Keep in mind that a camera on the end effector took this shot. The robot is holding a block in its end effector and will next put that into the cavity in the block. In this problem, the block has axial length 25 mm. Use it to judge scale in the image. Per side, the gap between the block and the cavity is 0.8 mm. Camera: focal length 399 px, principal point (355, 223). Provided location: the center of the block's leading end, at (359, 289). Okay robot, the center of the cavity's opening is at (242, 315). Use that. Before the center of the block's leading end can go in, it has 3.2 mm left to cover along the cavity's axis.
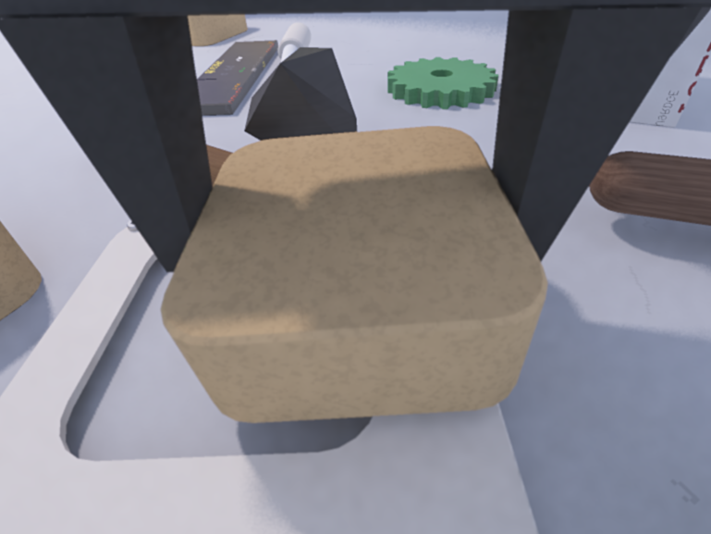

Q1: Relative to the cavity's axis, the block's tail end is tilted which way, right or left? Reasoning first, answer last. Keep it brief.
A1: Lower end at (359, 289)
20 mm back along its center line: (351, 221)
If it were straight, that would be at (354, 219)
The difference has a component of 3.6 px left
At about 5.04 px/mm, that's 3.6 / 5.04 = 0.7 mm
Its tail end leans asin(0.7 / 20) = 2° that way, so its lower end points right
=> left
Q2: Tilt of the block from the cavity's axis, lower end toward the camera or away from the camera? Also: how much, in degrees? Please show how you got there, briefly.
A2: If it were straight, the block would be seen about 42° from end-on
It's seen about 41° from end-on
Its tail end leans 42 - 41 = 1° toward the camera, so its lower end points away from the camera
=> away, 1°
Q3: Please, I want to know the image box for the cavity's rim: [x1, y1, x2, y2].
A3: [32, 226, 383, 463]
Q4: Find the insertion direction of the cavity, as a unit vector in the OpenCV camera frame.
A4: [0.05, 0.78, 0.62]
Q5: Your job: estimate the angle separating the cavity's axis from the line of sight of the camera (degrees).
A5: 42°
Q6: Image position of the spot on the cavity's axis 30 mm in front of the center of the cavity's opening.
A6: (204, 208)
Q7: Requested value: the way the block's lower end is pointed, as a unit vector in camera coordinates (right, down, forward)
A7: [0.08, 0.77, 0.64]
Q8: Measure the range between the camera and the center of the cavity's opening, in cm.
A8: 9.6 cm
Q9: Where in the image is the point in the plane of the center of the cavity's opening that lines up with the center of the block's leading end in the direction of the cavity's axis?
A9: (359, 298)
